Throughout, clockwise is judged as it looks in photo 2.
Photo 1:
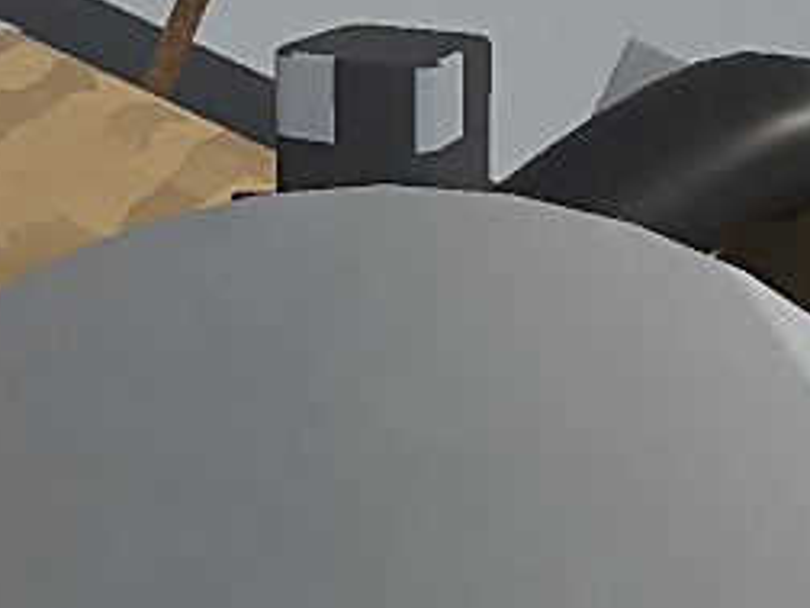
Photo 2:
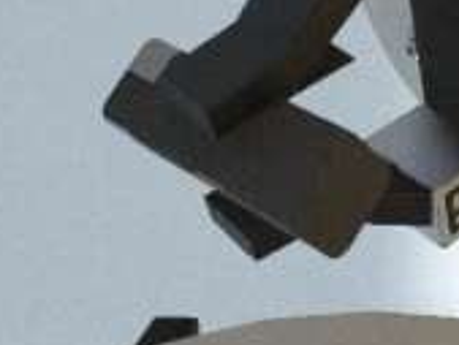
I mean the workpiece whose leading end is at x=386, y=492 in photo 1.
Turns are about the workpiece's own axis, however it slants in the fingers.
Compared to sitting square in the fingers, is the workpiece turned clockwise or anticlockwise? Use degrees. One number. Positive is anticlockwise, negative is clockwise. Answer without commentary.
28

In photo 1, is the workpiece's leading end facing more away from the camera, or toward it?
Away
